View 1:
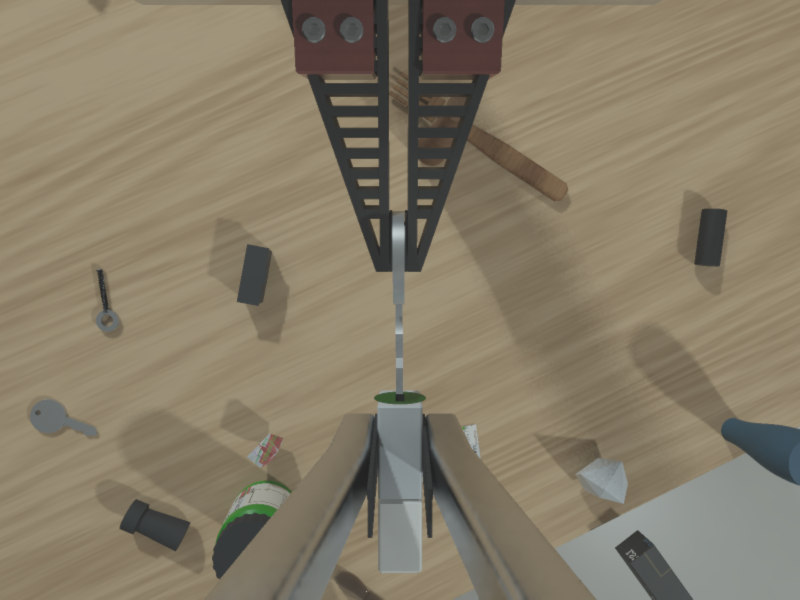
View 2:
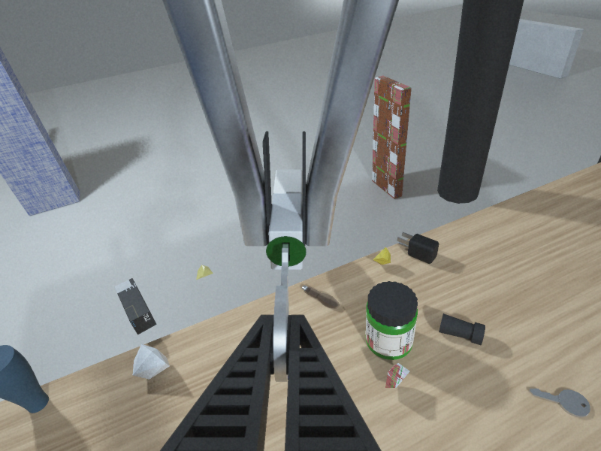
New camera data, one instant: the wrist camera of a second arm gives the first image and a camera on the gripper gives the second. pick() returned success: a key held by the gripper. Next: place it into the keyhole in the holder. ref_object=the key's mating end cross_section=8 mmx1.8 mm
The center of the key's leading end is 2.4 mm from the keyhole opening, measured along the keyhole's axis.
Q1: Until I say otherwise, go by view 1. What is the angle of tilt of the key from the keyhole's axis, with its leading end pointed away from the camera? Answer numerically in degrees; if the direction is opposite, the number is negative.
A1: 1
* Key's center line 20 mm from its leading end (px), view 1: (399, 316)
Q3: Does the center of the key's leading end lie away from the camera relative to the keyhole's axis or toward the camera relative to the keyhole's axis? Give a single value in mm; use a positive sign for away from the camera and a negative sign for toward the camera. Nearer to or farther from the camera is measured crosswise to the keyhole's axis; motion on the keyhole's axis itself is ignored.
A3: -4.3
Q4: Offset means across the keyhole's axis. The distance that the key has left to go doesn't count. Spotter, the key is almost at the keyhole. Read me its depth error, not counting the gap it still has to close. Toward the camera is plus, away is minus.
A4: +4.3 mm
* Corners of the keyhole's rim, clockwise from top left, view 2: (282, 242), (289, 242), (289, 261), (282, 261)
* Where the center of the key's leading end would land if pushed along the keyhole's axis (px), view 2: (286, 242)
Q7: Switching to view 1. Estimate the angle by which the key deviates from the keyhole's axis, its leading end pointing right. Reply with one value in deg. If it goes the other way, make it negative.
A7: 0
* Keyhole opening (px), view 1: (400, 397)
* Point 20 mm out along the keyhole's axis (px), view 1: (400, 323)
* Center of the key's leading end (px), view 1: (399, 392)
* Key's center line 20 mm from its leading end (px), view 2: (283, 290)
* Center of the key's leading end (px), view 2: (285, 246)
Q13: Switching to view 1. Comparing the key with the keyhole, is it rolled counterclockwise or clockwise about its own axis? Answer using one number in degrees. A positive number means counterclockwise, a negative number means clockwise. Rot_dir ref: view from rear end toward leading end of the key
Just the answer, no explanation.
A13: 0
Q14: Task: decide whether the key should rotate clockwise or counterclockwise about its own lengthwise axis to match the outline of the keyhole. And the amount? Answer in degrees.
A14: 0 deg
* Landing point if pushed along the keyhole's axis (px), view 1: (399, 401)
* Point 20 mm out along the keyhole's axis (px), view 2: (283, 295)
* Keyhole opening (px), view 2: (286, 251)
